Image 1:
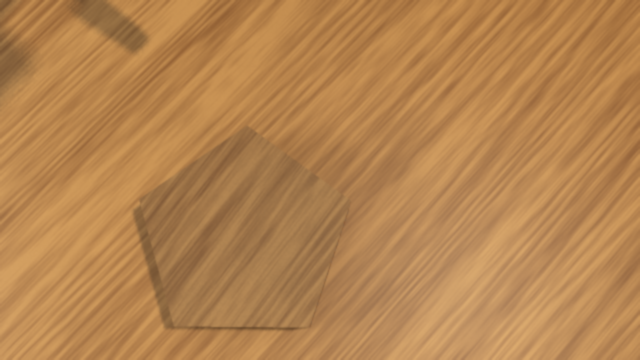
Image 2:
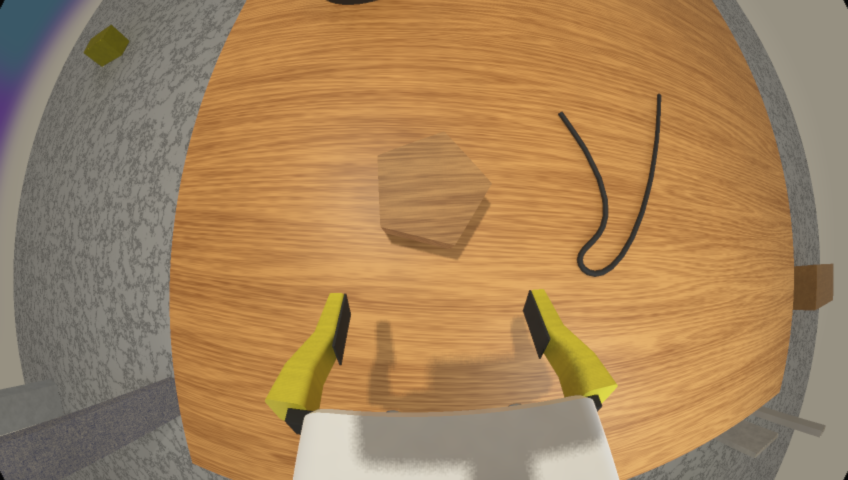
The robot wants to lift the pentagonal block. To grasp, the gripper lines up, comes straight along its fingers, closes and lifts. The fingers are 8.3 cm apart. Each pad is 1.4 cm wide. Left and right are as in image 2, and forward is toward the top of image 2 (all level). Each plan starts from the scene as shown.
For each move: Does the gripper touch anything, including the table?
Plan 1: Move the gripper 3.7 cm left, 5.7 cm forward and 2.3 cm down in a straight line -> No.
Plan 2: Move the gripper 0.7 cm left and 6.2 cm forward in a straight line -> No.
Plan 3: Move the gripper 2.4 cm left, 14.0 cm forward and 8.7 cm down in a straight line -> Yes.
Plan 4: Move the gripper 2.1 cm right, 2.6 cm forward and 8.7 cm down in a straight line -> Yes.
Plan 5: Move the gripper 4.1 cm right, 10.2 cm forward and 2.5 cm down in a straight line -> No.
